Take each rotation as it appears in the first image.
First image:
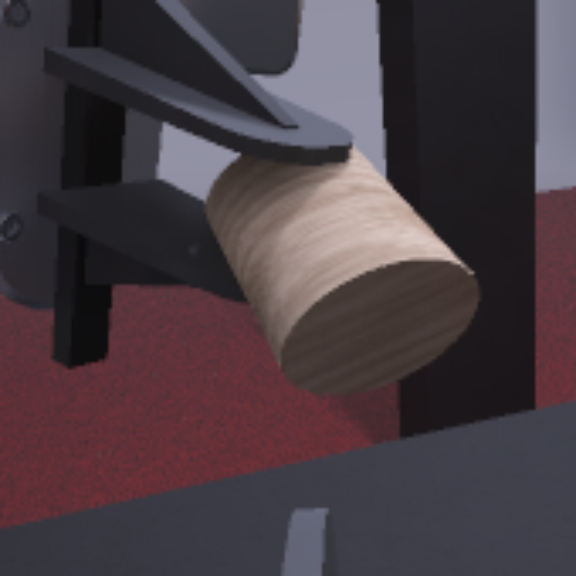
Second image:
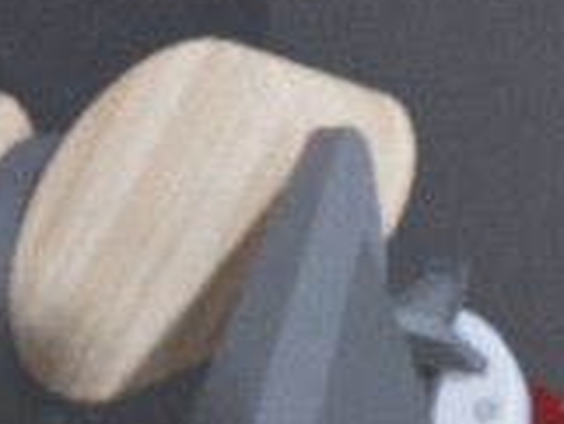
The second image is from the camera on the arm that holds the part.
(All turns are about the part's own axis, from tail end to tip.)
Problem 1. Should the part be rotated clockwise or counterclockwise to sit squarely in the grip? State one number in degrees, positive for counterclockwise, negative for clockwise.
-30
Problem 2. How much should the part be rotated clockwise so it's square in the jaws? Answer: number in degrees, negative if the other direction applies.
30
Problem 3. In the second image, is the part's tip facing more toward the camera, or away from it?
away
